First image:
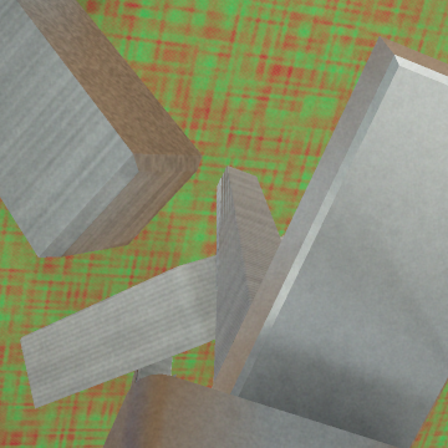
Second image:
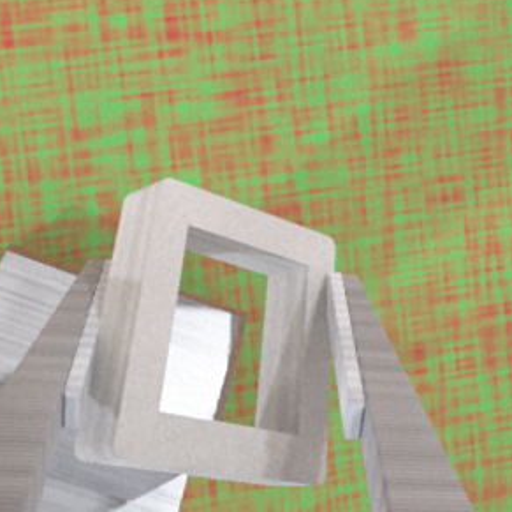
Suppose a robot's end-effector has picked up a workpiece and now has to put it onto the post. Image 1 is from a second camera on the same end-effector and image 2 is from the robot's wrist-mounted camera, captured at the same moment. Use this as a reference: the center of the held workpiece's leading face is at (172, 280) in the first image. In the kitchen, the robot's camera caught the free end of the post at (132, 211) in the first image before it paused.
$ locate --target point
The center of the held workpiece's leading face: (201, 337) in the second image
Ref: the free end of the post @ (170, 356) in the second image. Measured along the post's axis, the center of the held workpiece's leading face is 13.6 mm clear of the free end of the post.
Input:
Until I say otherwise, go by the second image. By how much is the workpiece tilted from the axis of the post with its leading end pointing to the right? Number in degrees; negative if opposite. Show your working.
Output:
Leading end at (201, 337)
10 mm back along its center line: (241, 329)
If it were straight, that would be at (220, 319)
The difference has a component of 23.1 px to the right
At about 6.52 px/mm, that's 23.1 / 6.52 = 3.5 mm
Its rear end leans asin(3.5 / 10) = 20° that way, so its leading end points to the left
Final answer: -20
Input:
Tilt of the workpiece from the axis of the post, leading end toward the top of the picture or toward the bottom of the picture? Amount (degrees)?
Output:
Up, 5°
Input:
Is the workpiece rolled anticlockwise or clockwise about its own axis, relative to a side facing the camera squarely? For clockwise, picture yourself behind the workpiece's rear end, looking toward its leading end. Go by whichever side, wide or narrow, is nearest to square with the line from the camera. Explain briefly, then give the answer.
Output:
Across its leading end, its midline runs from (183, 474) to (216, 222)
Square to the camera, that would run from (217, 471) to (187, 218)
So it's rolled about 19° clockwise
Final answer: Clockwise
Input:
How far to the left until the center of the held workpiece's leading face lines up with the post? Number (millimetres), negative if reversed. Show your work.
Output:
Leading end at (201, 337), post at (170, 356)
Gap along the axis ≈ 13.6 mm
Pushed straight on, it lands at (179, 358)
Its miss has a component of 9.0 px to the right
Scale that way ≈ 5.84 px/mm
Offset = 9.0 / 5.84 = 1.5 mm
Final answer: 1.5
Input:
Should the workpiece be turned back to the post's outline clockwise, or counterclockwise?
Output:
clockwise
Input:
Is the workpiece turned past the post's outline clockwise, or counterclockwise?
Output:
counterclockwise
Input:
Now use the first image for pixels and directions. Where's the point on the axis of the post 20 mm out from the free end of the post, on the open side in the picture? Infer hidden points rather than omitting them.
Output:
(201, 305)
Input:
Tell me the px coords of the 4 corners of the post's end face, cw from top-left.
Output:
(138, 171), (196, 171), (127, 245), (60, 257)
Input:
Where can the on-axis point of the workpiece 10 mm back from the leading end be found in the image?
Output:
(190, 342)
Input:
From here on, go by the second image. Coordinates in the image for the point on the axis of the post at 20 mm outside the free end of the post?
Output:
(203, 323)
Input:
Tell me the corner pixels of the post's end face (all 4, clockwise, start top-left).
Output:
(135, 279), (239, 317), (207, 439), (91, 400)
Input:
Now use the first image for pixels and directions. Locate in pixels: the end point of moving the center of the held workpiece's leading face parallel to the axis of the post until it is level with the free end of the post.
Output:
(127, 217)
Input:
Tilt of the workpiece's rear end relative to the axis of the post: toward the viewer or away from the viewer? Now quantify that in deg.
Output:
Away, 10°
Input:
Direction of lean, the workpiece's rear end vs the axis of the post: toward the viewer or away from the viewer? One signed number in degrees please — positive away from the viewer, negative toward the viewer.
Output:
10
